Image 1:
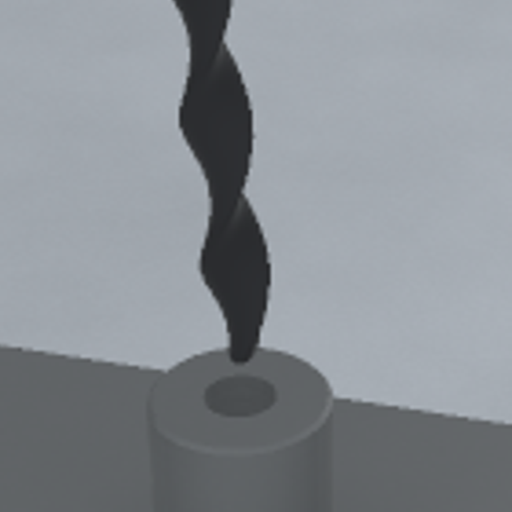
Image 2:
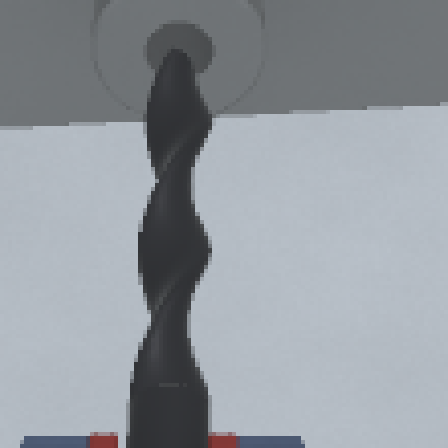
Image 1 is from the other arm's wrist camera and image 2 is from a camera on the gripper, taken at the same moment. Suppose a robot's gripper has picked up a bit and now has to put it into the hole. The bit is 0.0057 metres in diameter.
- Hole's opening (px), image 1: (240, 396)
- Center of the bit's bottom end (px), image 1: (244, 342)
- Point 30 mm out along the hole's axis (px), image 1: (230, 76)
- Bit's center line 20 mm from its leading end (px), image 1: (219, 145)
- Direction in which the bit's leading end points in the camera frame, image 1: [0.03, 0.82, 0.57]
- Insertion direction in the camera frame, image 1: [-0.03, 0.88, 0.48]
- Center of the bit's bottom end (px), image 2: (180, 72)
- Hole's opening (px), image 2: (179, 51)
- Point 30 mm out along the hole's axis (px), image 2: (182, 278)
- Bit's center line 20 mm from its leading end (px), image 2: (174, 246)
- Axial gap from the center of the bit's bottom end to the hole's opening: 4.8 mm
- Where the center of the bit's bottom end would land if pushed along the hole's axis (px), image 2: (180, 42)
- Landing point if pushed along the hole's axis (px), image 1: (245, 389)
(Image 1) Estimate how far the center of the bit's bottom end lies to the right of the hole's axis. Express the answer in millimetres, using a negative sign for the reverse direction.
0.5
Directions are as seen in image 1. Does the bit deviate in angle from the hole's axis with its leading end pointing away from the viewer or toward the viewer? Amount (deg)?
6° away
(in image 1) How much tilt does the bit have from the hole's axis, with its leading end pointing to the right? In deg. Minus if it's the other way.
4
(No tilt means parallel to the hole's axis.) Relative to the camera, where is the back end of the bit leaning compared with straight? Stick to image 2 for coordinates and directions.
Away from the camera
